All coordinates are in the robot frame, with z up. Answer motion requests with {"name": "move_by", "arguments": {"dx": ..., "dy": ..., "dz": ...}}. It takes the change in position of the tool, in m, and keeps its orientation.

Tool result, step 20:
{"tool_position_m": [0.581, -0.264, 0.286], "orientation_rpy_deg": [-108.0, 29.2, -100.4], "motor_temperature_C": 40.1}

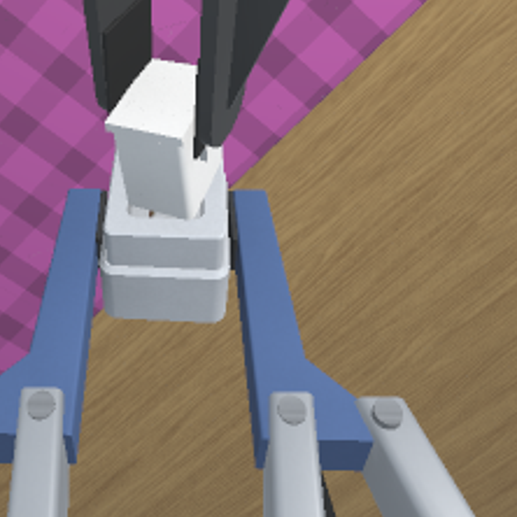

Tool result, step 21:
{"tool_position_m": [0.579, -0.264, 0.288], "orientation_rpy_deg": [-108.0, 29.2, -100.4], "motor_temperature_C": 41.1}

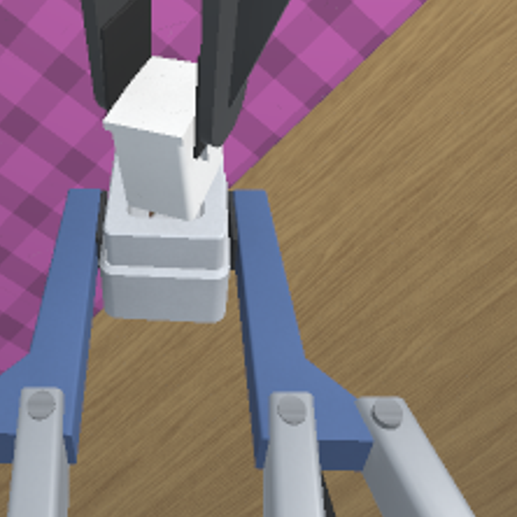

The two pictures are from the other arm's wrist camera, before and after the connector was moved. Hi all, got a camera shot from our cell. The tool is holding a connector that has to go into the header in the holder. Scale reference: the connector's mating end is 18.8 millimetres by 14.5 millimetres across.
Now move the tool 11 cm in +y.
{"name": "move_by", "arguments": {"dx": 0.000, "dy": 0.110, "dz": 0.000}}
